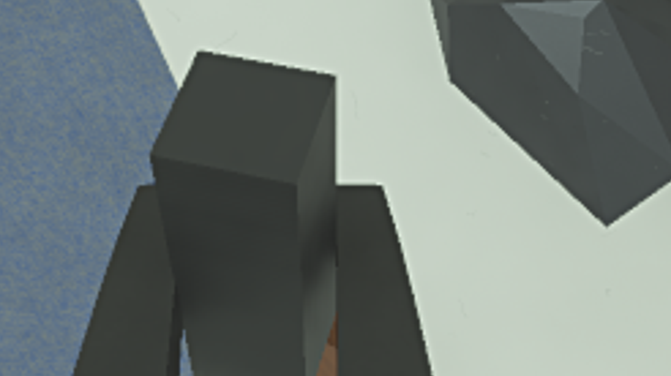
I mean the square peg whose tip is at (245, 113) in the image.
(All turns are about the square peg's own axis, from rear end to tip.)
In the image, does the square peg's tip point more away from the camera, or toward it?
toward

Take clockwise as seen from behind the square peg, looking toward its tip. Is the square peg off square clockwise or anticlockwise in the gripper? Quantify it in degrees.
15° anticlockwise
